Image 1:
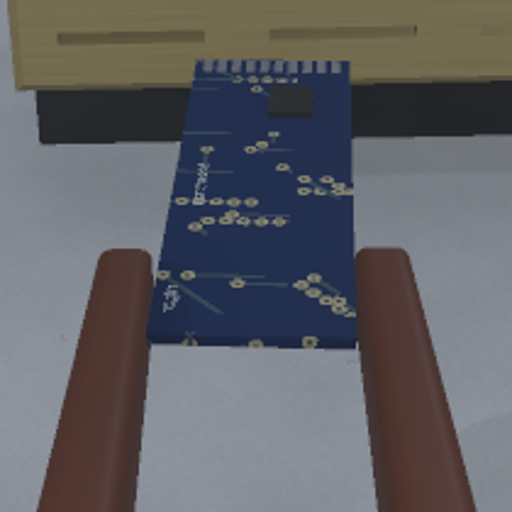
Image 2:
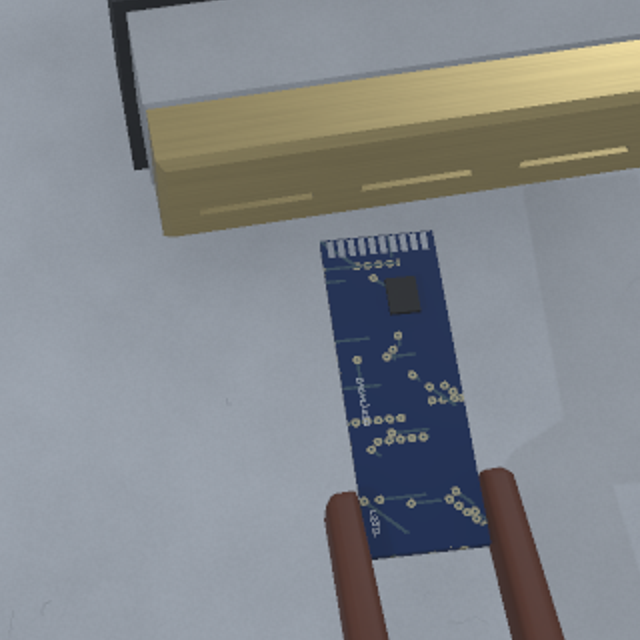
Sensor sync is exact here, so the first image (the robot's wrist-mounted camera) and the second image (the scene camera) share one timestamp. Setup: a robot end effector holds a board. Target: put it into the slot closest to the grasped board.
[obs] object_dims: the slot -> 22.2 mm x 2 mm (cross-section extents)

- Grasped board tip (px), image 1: (273, 64)

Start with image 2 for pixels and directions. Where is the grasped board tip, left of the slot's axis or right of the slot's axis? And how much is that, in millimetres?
10 mm left
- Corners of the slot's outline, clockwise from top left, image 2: (361, 185), (472, 169), (471, 174), (361, 191)
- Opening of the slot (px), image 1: (343, 33)
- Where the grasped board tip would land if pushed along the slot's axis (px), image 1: (271, 31)
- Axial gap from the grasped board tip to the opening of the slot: 12 mm

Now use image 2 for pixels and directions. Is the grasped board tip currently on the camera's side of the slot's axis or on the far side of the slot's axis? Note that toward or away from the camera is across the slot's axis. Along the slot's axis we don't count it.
Camera's side
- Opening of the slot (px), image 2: (417, 180)

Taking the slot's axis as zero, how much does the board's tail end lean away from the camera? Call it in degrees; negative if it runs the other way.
1
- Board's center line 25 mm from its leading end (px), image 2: (395, 354)
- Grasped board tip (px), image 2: (375, 237)
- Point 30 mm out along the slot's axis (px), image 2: (451, 313)
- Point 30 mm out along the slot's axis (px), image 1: (357, 125)

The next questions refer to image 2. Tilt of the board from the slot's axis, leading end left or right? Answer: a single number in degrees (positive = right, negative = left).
3
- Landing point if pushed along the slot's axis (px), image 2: (363, 186)
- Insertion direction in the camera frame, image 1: [0.01, -0.40, 0.92]
